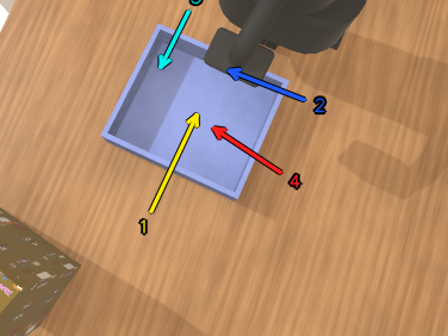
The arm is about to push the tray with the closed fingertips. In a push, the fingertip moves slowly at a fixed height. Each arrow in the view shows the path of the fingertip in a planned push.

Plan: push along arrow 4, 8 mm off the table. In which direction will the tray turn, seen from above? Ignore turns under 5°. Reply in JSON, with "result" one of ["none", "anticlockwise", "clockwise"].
{"result": "none"}

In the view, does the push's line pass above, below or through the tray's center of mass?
Through it

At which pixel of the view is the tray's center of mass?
(196, 113)

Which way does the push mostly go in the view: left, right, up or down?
left

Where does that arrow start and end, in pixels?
From (280, 172) to (214, 128)
